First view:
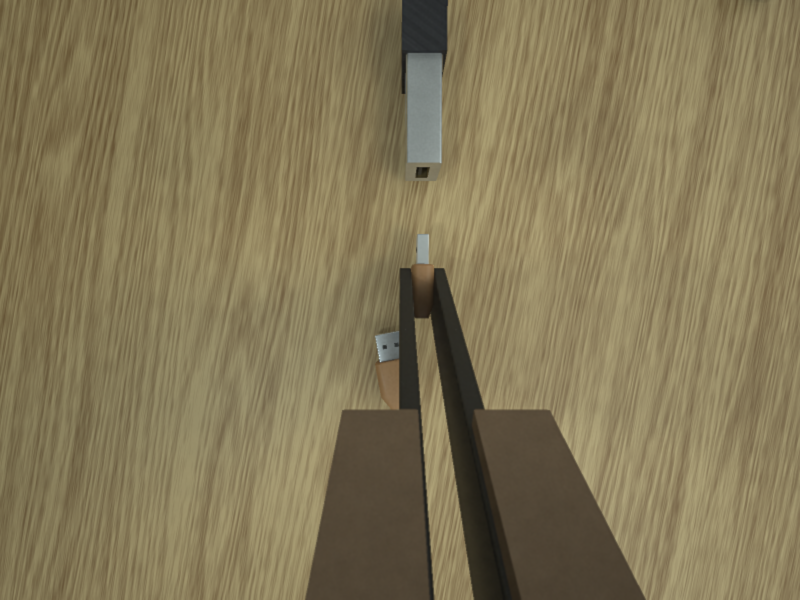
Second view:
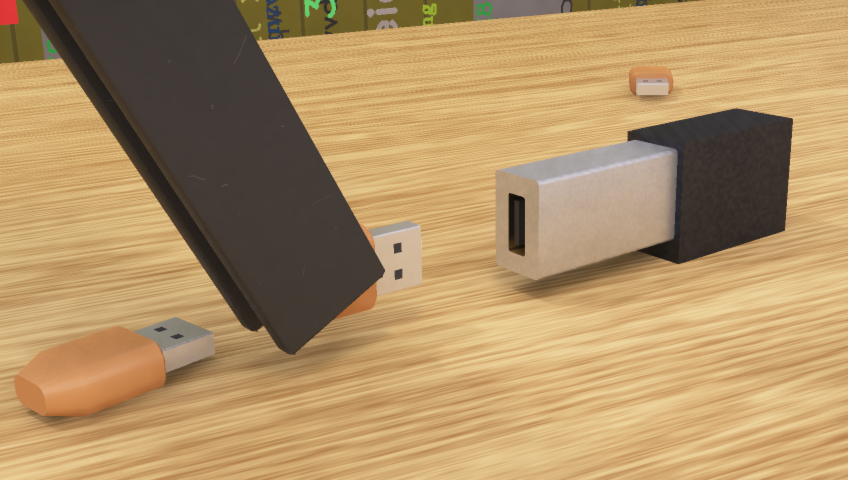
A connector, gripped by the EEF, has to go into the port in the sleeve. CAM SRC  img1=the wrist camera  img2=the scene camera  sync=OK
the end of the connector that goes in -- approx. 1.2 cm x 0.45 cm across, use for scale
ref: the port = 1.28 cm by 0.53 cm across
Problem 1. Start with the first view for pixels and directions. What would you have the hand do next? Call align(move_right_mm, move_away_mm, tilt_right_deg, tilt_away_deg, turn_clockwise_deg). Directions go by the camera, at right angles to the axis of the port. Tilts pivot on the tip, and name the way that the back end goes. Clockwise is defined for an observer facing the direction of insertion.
align(0.0, -0.3, 0, 0, 0)
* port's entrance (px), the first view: (422, 172)
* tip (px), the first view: (422, 236)
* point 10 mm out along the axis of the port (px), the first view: (422, 197)
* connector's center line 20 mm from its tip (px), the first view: (421, 285)
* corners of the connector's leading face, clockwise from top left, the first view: (417, 233), (428, 233), (426, 238), (415, 238)
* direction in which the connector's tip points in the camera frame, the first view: [0.00, -1.00, -0.02]
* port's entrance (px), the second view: (516, 224)
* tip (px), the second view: (415, 252)
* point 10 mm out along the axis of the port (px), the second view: (478, 234)
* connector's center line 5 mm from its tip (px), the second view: (394, 257)
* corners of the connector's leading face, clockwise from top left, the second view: (407, 220), (421, 225), (423, 284), (409, 278)
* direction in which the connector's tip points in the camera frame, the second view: [0.81, -0.20, 0.56]
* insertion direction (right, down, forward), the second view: [0.80, -0.20, 0.56]
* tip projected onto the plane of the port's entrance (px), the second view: (516, 226)
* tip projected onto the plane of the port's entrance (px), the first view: (422, 172)
